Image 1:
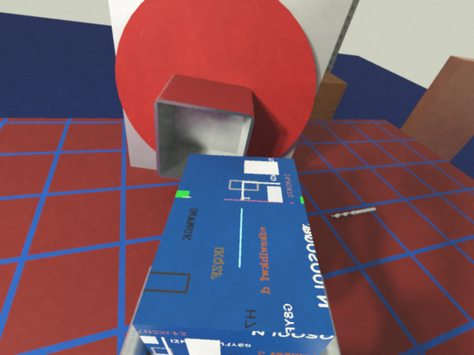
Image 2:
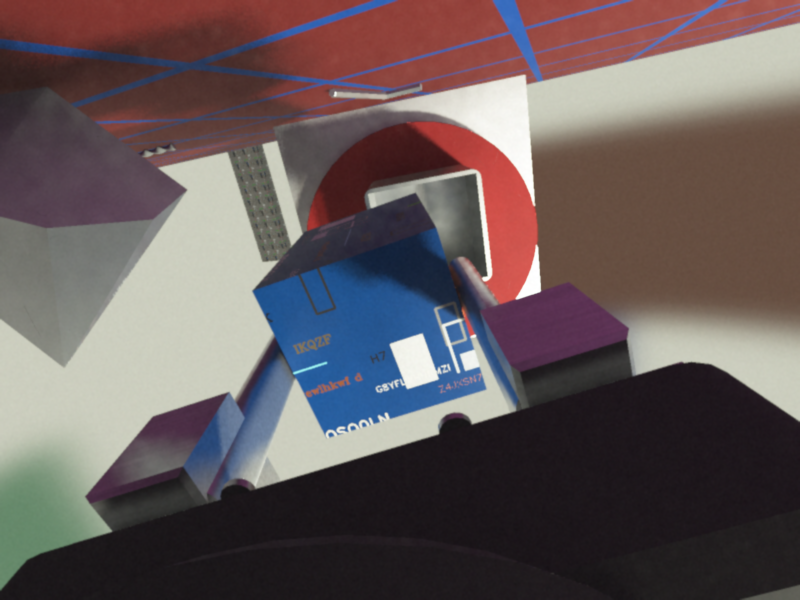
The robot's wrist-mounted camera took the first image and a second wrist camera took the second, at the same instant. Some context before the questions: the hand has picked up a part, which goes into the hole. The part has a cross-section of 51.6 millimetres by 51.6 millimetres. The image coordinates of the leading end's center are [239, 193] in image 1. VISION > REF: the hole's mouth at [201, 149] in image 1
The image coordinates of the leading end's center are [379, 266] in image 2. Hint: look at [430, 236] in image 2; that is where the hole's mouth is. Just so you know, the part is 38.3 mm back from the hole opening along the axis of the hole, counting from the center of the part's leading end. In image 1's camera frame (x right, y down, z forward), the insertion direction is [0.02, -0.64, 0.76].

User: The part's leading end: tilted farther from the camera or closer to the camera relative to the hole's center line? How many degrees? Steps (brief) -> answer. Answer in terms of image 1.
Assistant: If it were straight, the part would be seen about 44° from end-on
It's seen about 44° from end-on
Its tail end leans 44 - 44 = 0°
So: 0 degrees
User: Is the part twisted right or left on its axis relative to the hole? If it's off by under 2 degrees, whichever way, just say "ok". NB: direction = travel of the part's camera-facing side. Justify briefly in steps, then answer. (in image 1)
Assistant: Across its leading end, its midline runs from [194, 191] to [285, 196]
Matched to the hole, that would run from [194, 186] to [284, 200]
So it's rolled about 8° left
So: left
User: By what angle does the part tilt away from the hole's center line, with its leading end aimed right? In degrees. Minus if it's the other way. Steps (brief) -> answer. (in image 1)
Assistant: Leading end at [239, 193]
50 mm back along its center line: [235, 278]
If it were straight, that would be at [238, 279]
The difference has a component of 3.2 px left
At about 2.44 px/mm, that's 3.2 / 2.44 = 1.3 mm
Its tail end leans asin(1.3 / 50) = 1° that way, so its leading end points right
So: 1
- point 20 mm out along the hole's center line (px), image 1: [197, 167]
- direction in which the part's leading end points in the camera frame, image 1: [0.04, -0.64, 0.77]
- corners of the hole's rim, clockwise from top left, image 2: [367, 193], [476, 172], [488, 276], [388, 294]
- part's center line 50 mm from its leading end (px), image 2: [377, 307]
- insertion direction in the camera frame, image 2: [-0.01, -0.36, 0.93]
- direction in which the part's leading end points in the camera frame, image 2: [-0.03, -0.36, 0.93]
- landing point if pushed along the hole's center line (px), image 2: [382, 246]
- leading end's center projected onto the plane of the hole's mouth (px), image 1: [240, 154]
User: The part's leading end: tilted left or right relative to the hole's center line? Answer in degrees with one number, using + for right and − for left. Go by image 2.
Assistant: -1
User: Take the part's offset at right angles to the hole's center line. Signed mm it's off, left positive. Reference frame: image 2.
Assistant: 25.9 mm
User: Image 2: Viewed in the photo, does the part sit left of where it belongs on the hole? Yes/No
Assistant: Yes
